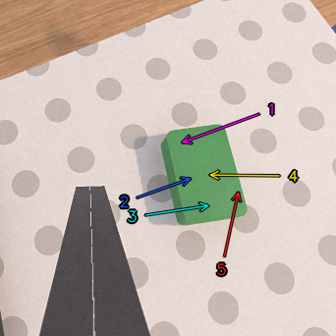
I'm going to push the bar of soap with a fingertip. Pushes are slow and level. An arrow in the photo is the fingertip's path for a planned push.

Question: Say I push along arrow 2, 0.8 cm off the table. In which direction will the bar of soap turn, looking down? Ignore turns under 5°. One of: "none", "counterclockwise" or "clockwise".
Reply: none
